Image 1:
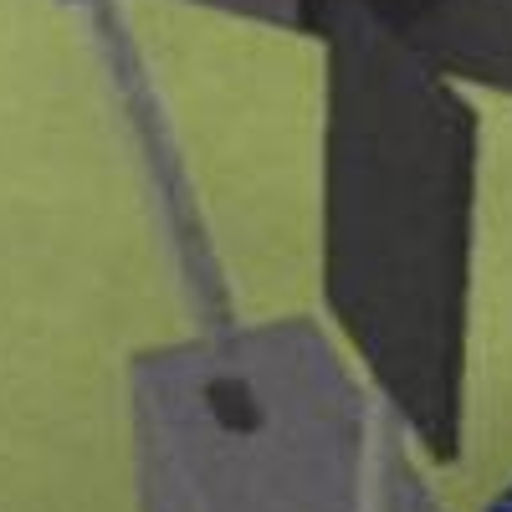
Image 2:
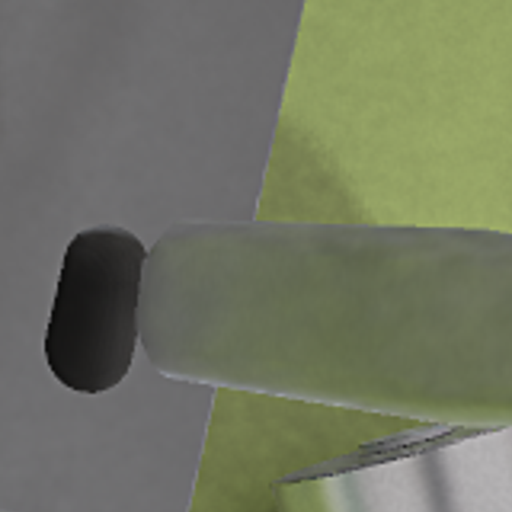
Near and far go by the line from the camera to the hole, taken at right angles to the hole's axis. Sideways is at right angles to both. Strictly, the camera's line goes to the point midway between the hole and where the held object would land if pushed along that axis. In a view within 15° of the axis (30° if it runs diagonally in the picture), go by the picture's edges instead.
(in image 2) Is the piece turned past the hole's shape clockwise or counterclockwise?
counterclockwise
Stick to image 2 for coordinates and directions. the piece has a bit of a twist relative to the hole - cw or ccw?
ccw
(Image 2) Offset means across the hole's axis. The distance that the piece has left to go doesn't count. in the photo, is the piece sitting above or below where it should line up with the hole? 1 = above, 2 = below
2
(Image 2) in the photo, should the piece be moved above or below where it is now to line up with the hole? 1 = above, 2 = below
1
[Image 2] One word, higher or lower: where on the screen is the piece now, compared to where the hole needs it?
lower
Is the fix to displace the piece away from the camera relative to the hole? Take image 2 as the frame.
No
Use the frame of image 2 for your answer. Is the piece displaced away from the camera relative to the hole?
Yes
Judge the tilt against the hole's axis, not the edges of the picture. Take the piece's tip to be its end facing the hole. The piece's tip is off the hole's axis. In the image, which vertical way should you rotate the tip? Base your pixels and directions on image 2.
Down
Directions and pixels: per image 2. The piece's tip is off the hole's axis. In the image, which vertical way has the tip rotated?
Up
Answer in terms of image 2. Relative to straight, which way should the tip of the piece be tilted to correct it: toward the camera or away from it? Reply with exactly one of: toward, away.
away
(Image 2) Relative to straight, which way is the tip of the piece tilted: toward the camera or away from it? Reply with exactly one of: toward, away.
toward
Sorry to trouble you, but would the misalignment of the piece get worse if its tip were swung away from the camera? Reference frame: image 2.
No
